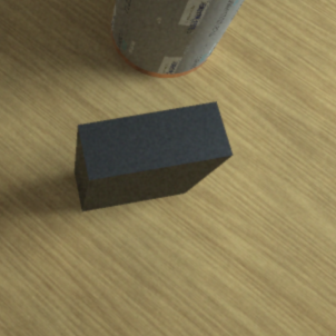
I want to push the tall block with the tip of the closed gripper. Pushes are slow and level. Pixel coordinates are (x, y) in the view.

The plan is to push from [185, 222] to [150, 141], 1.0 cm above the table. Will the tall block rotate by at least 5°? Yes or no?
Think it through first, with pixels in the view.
In the view, it goes mostly up.
The center of mass is at [139, 164]. Projected to the push's height, it's at [131, 177].
The push's line passes right of the center of mass.
Pushing up, right of the center of mass, turns it counterclockwise.
Answer: Yes
